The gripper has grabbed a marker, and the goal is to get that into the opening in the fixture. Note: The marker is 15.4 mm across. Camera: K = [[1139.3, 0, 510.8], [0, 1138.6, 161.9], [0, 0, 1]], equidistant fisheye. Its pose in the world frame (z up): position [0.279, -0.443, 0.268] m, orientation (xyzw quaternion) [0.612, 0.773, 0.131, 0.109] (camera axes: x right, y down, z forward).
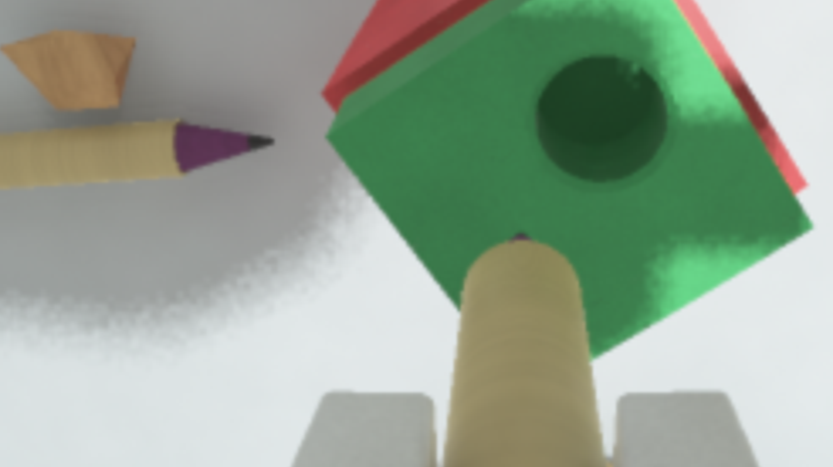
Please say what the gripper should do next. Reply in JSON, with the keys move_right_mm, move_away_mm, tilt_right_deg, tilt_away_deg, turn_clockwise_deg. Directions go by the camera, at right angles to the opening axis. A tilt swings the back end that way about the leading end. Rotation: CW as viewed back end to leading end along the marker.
{"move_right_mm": 14.1, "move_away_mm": -14.4, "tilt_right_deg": -1, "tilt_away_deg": 5, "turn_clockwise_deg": 0}
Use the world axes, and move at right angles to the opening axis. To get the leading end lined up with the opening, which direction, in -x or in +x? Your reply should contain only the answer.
-x
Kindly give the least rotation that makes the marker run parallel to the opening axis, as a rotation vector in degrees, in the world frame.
[-1, 5, 0]
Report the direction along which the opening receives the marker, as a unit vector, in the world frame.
[0.00, 0.00, -1.00]
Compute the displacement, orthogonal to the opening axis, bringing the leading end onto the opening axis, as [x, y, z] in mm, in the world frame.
[-18.3, 8.6, 0.0]
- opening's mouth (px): (602,122)
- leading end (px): (520,237)
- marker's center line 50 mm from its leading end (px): (522,376)
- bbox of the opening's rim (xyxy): [535, 57, 668, 185]
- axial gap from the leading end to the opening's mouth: 7.8 mm
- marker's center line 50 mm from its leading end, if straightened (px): (521,413)
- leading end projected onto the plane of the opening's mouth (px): (520,217)
